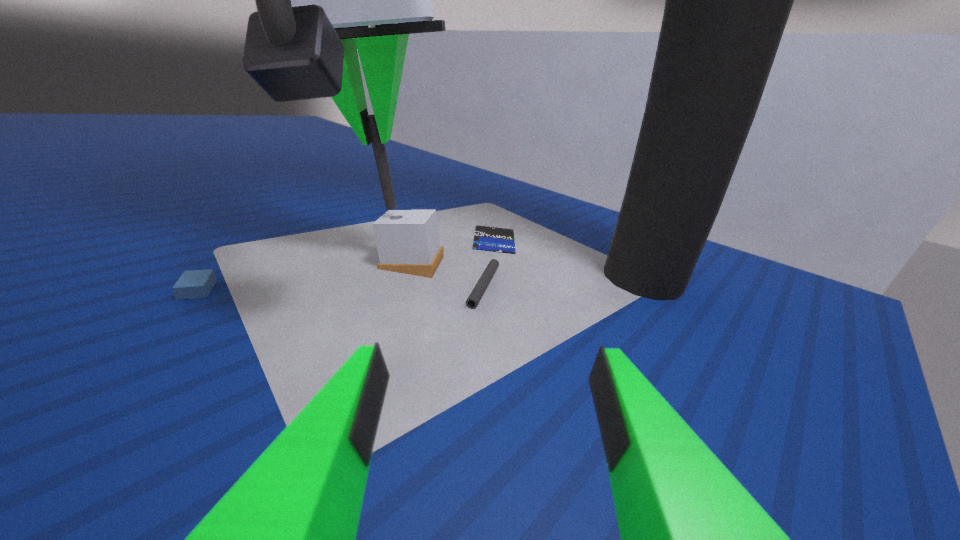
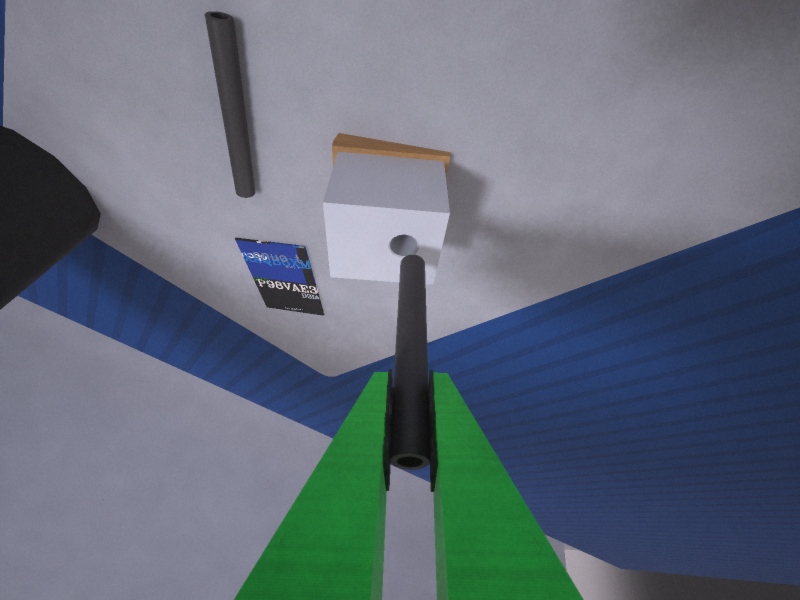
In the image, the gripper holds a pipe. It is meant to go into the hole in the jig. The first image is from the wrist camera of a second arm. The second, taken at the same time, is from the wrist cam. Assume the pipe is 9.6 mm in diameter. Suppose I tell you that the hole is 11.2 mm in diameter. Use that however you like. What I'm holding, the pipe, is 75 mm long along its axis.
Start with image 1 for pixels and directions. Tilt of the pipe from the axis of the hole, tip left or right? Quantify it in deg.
right, 2 deg
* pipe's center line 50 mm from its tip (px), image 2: (411, 371)
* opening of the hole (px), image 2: (403, 246)
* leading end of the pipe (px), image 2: (412, 264)
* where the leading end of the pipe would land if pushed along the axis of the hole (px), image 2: (412, 250)
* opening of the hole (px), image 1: (396, 217)

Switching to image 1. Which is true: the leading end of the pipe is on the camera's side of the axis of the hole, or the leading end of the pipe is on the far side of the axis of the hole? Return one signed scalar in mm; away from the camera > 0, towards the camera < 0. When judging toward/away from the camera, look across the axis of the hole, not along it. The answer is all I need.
+3

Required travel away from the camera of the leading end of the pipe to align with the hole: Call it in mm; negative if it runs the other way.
-3
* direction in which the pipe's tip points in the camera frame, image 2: [0.04, -0.68, 0.73]

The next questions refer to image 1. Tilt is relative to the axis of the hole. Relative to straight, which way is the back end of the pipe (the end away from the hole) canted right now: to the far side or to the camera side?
Camera side

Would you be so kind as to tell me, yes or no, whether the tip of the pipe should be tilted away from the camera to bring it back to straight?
No
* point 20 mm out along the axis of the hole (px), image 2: (402, 282)
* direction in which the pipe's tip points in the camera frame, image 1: [0.06, 0.83, 0.56]
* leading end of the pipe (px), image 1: (391, 207)
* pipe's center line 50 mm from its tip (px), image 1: (379, 149)
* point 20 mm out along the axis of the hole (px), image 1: (392, 194)
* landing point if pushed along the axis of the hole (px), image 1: (392, 216)
